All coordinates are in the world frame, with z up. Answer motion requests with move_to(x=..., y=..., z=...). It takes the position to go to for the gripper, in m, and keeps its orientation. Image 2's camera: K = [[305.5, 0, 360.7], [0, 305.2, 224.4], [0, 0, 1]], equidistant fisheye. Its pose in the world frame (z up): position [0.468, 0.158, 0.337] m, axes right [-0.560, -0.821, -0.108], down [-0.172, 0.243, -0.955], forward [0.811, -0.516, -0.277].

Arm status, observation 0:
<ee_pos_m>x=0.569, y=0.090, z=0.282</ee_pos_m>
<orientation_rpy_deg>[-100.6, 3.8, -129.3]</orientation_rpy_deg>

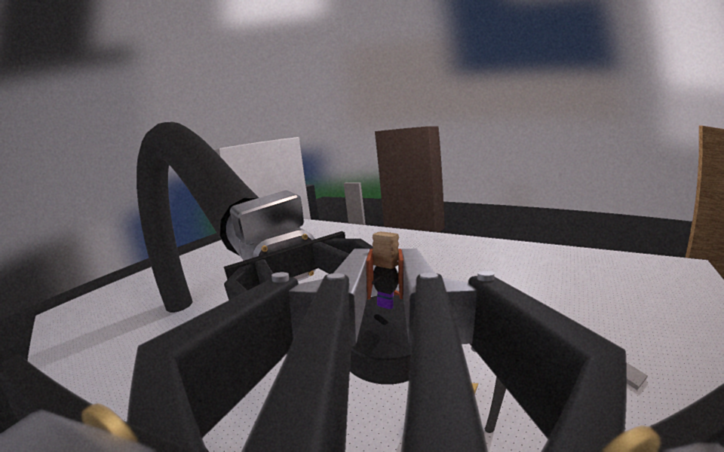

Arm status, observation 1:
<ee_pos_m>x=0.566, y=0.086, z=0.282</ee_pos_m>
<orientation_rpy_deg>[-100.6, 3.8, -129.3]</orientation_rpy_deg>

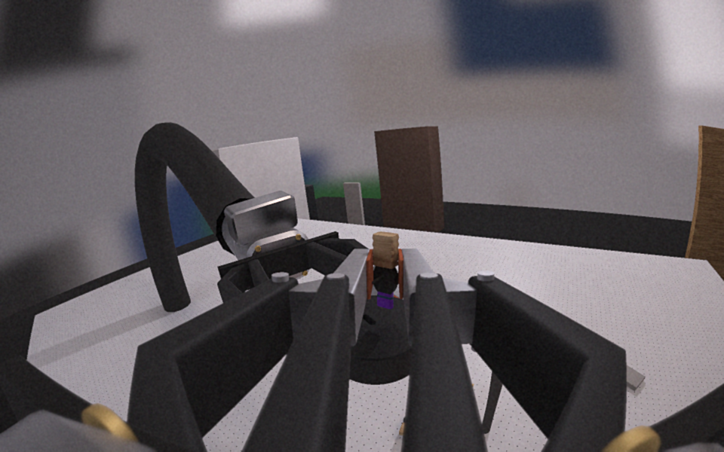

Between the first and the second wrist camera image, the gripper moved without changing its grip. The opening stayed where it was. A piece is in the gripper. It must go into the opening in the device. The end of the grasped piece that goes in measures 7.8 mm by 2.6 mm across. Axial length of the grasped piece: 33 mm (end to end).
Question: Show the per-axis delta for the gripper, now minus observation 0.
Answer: x=-0.003, y=-0.004, z=0.000
